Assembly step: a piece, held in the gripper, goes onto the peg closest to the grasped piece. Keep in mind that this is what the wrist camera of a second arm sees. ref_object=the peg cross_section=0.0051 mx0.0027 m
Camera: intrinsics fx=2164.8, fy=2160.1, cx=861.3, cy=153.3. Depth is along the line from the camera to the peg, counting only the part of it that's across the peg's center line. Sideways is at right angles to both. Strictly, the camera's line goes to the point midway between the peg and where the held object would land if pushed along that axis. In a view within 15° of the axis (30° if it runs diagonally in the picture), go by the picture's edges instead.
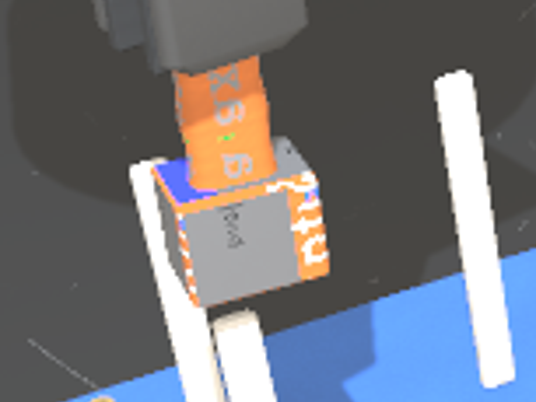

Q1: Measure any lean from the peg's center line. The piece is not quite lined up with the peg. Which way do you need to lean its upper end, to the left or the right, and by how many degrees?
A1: To the left, 2.6°
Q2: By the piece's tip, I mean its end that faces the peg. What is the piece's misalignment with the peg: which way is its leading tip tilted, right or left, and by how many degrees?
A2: Left, 2.6 degrees
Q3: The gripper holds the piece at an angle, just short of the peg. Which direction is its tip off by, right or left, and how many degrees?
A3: Left, 2.6 degrees
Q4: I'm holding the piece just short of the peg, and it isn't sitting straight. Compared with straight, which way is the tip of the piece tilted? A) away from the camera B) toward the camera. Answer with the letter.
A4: B
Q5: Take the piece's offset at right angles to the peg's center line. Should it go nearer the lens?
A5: Yes
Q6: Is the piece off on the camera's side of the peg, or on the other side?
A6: the other side
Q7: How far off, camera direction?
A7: 1.6 mm too far from the camera.
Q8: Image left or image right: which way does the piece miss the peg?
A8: Image right
